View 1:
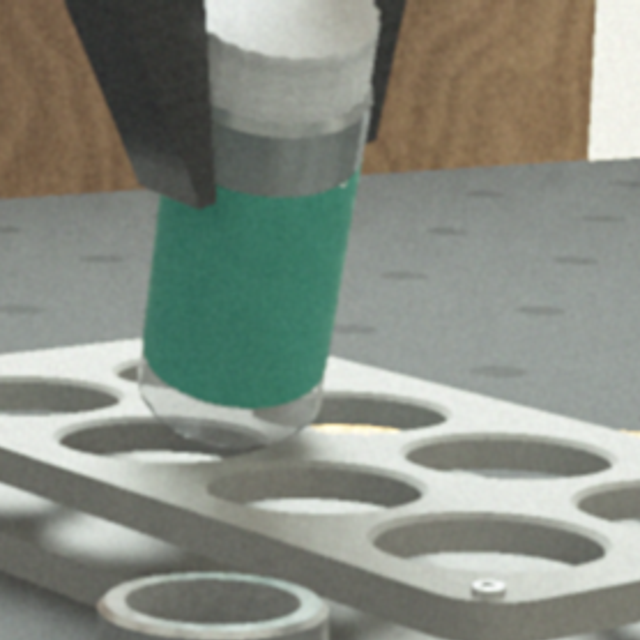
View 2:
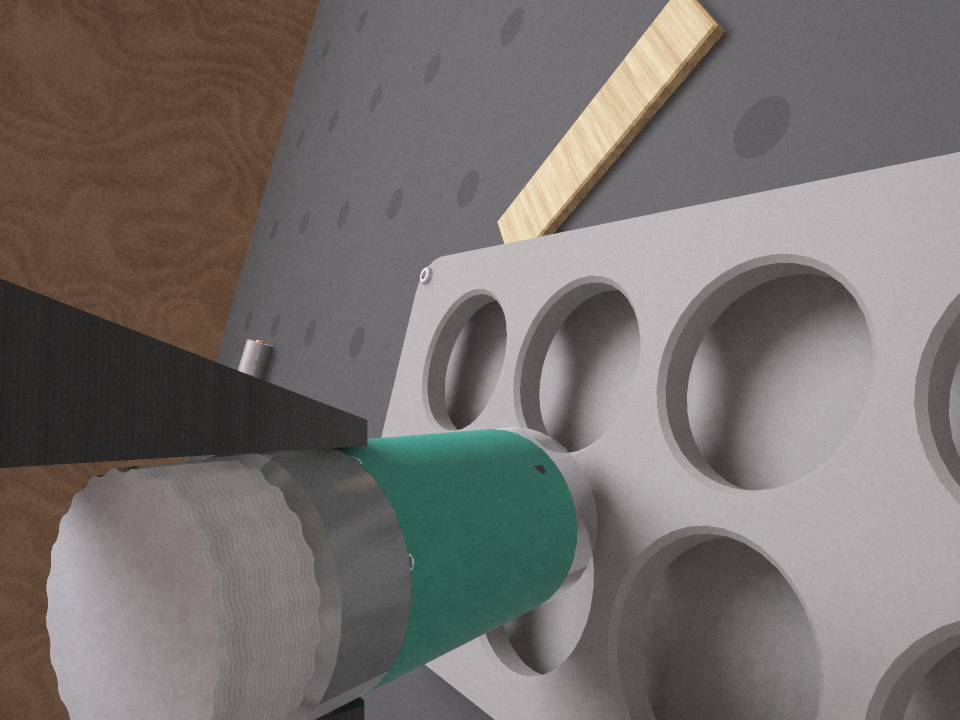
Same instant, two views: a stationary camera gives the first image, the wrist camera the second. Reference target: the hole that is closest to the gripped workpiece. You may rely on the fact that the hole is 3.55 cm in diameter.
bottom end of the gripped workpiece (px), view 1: x=228, y=397
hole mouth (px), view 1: x=160, y=437
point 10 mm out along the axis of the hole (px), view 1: x=161, y=381
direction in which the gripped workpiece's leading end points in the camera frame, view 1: [-0.10, 0.76, 0.64]
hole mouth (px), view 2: x=526, y=577
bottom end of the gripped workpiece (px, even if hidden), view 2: x=523, y=512
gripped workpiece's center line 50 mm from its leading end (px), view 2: x=330, y=566
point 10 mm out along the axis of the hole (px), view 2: x=484, y=572
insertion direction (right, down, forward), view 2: [0.81, 0.25, 0.53]
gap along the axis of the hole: 6 mm
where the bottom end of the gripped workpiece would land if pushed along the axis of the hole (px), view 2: x=548, y=517
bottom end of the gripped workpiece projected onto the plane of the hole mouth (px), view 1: x=227, y=432
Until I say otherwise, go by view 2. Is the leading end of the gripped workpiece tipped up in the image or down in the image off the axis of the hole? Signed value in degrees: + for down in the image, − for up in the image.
-14
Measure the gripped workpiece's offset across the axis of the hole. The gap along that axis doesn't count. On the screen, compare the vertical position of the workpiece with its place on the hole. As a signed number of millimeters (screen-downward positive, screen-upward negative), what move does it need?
+12 mm
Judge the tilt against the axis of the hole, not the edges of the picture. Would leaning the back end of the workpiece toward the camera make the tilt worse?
Yes
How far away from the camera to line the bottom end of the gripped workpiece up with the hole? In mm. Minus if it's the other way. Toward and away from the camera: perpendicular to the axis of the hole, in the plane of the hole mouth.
5
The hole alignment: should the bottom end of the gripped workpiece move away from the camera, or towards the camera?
away
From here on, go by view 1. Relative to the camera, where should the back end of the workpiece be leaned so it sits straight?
Away from the camera
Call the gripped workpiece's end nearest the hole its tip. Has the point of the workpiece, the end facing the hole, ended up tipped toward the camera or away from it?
Away from it
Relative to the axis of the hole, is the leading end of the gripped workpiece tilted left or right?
left
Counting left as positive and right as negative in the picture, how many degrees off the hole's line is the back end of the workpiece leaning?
-5°
